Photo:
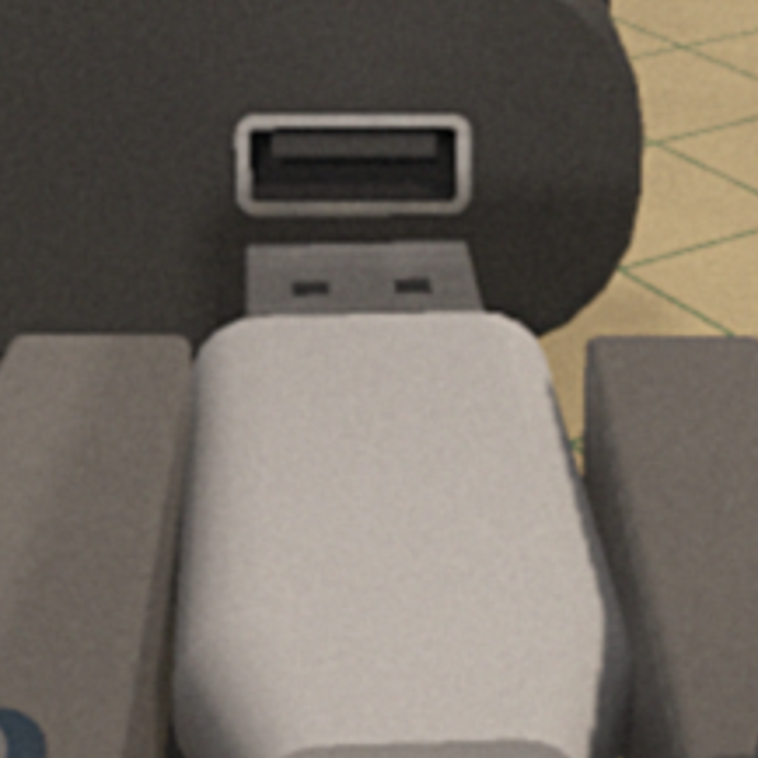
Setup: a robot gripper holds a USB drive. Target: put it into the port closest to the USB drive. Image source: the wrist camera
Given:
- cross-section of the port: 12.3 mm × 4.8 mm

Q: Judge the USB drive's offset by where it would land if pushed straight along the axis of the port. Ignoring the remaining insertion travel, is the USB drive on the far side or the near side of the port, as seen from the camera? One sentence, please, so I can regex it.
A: It is on the far side.
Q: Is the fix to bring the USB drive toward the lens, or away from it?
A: Toward the lens, 2.6 mm.
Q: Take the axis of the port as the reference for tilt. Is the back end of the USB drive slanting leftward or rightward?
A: It slants rightward.
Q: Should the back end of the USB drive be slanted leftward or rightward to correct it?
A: It should be slanted leftward.
